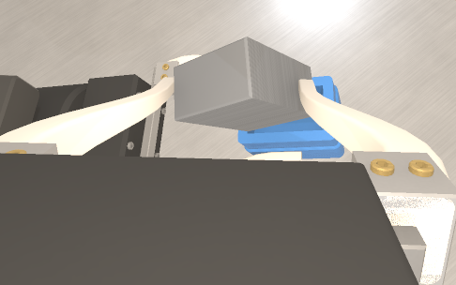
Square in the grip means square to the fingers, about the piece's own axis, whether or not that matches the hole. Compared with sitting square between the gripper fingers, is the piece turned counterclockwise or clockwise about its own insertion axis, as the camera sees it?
Counterclockwise

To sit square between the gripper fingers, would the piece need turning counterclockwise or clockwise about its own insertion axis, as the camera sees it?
Clockwise

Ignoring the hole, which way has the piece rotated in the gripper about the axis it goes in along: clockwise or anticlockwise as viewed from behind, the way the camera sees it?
anticlockwise

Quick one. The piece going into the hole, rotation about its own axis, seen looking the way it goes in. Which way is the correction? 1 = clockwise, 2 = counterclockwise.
1

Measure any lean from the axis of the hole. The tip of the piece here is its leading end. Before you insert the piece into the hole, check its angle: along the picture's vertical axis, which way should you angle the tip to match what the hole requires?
Down

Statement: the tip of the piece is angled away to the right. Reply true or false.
true

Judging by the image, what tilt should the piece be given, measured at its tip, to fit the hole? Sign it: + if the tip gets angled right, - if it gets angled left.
-20°
